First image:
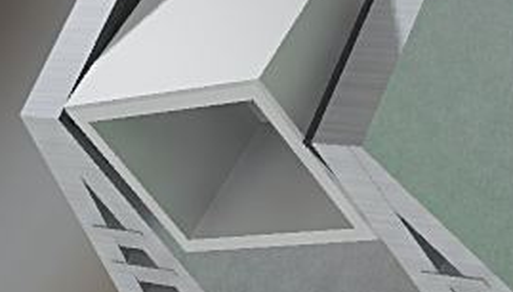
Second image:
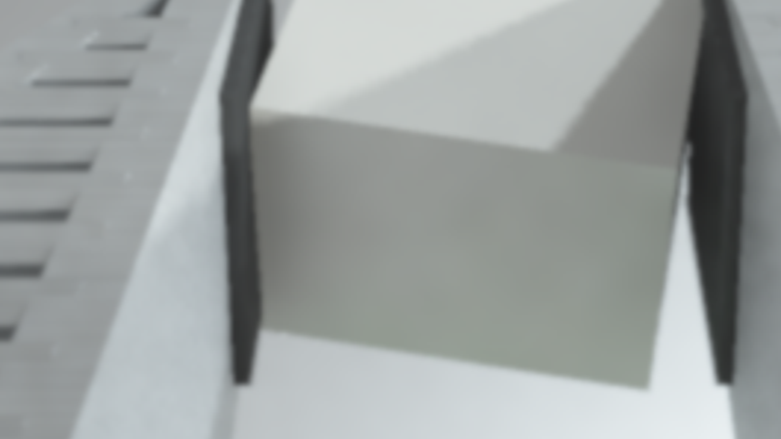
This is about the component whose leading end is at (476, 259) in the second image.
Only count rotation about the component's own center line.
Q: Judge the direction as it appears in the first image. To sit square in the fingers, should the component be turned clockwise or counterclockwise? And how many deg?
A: clockwise, 10 degrees
